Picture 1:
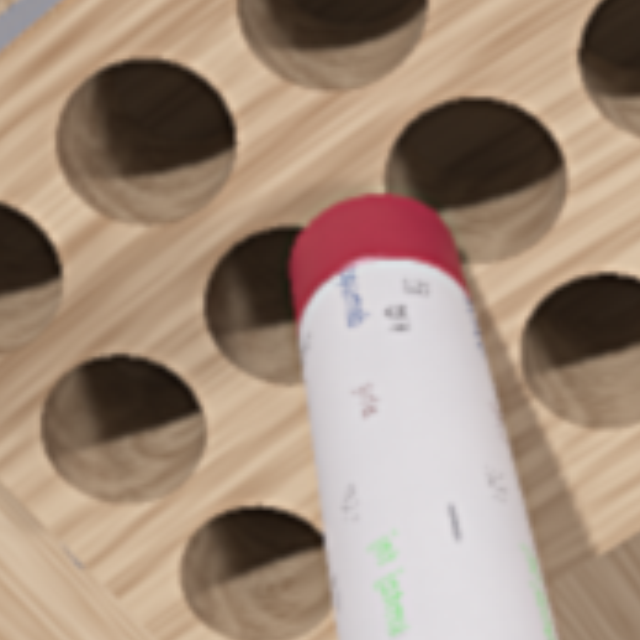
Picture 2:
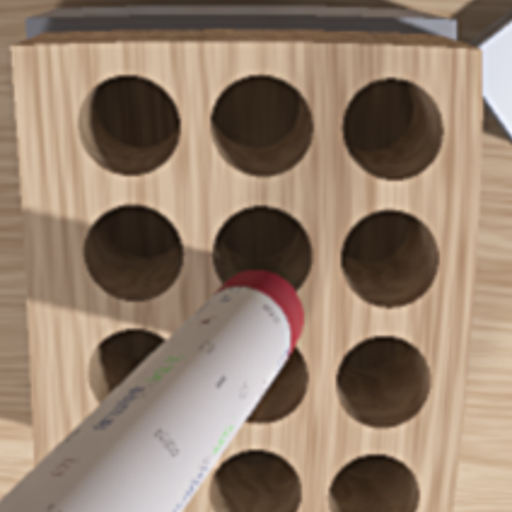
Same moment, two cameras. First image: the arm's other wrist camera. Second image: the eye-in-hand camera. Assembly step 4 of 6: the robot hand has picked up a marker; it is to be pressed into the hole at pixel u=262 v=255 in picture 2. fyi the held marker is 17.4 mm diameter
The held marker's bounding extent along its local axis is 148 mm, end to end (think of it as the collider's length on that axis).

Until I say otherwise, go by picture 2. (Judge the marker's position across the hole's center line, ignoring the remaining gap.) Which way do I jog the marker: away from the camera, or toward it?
toward
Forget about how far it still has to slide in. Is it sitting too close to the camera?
No
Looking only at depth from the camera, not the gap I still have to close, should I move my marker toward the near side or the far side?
Toward the near side.
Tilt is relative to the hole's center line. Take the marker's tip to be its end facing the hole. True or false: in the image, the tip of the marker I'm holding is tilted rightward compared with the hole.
True
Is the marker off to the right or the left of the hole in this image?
The left
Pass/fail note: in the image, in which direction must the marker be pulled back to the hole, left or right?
Right
